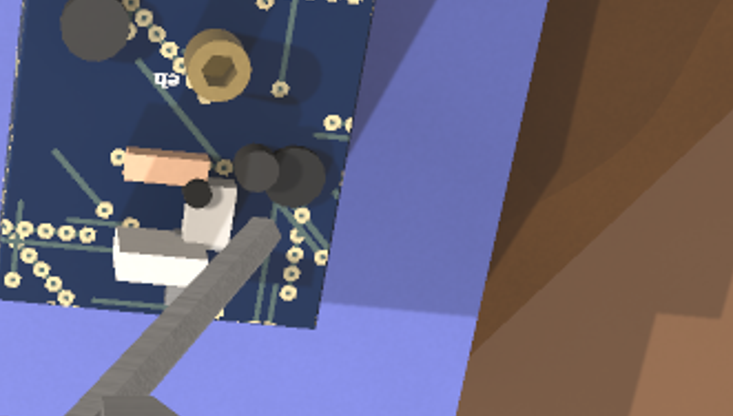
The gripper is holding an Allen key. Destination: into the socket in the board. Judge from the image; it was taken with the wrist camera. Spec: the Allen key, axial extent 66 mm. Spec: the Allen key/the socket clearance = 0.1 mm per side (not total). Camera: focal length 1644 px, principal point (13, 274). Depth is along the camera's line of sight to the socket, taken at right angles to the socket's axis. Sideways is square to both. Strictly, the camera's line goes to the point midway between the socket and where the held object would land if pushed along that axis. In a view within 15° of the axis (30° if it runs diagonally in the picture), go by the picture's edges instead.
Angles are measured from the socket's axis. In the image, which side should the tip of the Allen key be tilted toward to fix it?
Left
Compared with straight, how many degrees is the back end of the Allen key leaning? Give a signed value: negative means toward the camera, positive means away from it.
-13°
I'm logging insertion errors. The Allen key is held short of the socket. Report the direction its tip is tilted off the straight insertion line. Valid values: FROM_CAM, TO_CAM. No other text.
FROM_CAM
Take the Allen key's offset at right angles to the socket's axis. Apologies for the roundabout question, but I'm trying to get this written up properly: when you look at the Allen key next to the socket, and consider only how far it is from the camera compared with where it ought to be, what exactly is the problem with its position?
It's too far from the camera
